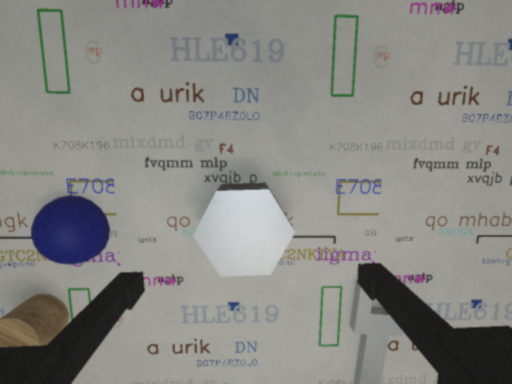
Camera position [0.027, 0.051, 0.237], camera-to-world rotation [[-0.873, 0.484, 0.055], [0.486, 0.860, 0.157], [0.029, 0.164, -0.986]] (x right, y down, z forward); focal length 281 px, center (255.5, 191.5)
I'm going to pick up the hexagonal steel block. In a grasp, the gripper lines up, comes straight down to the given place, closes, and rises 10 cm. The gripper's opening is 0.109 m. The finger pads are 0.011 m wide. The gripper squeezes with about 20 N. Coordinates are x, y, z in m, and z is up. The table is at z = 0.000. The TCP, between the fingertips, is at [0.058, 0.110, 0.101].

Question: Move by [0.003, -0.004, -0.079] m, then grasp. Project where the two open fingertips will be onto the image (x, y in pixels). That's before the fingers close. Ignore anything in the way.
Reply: [174, 230] and [312, 225]

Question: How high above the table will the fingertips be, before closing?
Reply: 0.022 m

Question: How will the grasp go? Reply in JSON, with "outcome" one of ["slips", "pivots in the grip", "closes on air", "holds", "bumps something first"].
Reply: {"outcome": "holds"}

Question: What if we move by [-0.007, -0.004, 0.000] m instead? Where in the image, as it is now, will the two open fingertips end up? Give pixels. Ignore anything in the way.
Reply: [152, 268] and [366, 260]

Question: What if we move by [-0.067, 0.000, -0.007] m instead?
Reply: [258, 214] and [465, 208]

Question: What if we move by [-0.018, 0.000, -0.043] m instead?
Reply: [191, 236] and [356, 231]

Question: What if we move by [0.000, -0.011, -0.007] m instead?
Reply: [138, 258] and [343, 250]

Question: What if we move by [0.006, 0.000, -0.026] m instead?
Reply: [151, 264] and [332, 258]

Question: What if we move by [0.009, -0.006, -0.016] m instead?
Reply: [136, 266] and [328, 259]

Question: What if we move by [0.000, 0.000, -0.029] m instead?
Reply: [161, 258] and [339, 251]
